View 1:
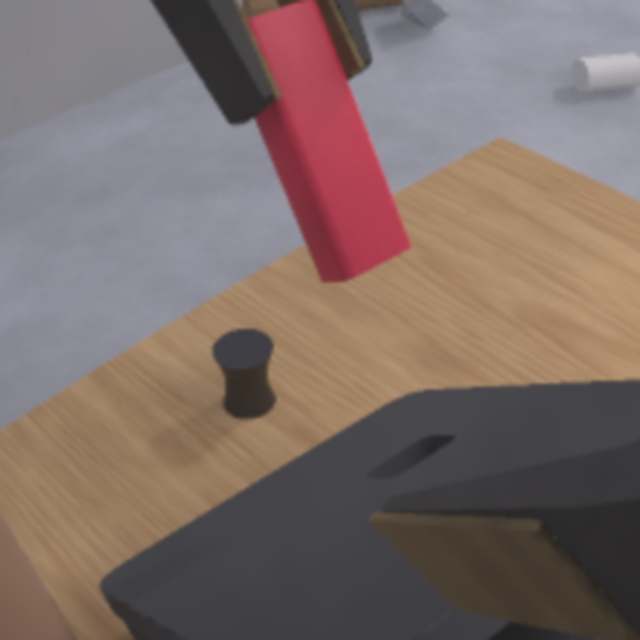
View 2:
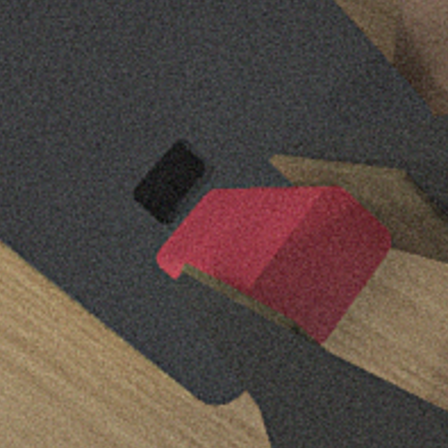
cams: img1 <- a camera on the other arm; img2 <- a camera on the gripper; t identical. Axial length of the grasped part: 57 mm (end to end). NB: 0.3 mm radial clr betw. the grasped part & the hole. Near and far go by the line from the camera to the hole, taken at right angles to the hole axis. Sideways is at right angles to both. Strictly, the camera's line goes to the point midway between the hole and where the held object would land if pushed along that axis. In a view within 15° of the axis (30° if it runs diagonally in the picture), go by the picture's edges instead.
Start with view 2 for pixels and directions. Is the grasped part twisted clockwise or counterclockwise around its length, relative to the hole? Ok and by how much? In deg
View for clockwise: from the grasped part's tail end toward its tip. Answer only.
0 degrees
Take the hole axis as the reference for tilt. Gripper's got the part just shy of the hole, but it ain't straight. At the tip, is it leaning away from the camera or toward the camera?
Away
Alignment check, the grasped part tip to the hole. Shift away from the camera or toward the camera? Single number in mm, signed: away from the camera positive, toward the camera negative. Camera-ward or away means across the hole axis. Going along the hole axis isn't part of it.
+2.4
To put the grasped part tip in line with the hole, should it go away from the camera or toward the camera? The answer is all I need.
Away
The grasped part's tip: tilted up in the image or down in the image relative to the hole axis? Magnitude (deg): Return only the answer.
3 degrees down
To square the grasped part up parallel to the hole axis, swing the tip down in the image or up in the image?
Up
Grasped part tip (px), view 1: (366, 264)
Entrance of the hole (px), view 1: (410, 456)
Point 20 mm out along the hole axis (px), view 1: (373, 373)
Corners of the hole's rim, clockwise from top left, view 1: (360, 477), (426, 435), (460, 435), (392, 479)
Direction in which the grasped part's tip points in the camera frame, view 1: [0.35, 0.85, 0.38]
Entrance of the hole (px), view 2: (174, 181)
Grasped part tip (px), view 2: (207, 241)
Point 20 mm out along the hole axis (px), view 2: (200, 187)
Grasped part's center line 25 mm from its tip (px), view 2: (247, 249)
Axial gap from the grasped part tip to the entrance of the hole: 41.1 mm
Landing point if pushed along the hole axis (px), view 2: (151, 218)
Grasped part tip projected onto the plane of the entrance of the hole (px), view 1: (440, 434)
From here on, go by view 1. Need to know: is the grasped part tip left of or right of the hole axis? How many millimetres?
8.1 mm right
